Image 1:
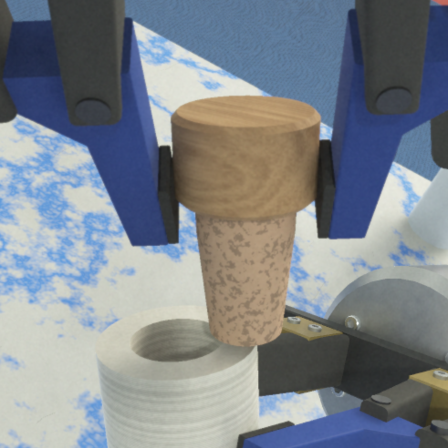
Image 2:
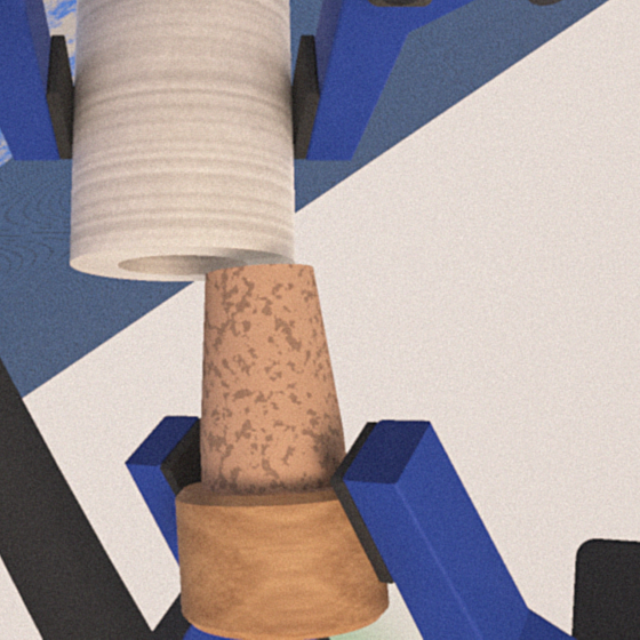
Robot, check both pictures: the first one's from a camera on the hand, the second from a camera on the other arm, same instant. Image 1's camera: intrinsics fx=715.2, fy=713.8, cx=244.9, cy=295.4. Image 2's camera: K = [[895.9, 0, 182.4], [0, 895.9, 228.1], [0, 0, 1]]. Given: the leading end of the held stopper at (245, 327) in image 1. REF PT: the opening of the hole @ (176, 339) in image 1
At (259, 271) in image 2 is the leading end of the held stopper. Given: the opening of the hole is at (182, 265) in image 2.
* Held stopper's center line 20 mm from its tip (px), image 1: (245, 230)
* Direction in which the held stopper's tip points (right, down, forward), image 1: [0.00, 0.89, 0.46]
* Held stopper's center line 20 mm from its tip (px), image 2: (271, 430)
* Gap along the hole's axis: 2 mm
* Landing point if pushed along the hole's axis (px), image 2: (258, 254)
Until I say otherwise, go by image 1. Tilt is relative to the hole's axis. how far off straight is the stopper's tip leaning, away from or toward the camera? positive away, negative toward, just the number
+4°
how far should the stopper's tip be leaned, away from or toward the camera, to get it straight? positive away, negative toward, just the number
-4°
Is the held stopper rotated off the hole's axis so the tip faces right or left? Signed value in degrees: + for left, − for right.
+1
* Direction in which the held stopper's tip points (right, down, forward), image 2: [-0.06, -0.98, 0.17]
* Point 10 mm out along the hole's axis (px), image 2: (182, 338)
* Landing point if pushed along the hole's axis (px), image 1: (246, 337)
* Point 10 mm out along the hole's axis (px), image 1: (173, 291)
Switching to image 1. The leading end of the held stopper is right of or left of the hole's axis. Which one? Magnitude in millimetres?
13 mm right
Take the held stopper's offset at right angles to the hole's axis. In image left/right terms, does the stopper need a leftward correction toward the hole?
Yes
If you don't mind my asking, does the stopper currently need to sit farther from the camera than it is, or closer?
farther
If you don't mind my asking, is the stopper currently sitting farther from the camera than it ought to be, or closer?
closer
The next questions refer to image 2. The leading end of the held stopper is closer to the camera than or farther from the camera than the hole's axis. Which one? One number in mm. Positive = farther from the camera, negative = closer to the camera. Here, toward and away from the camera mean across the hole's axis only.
-9
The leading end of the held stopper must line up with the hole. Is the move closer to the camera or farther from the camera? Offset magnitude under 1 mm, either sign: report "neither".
Farther
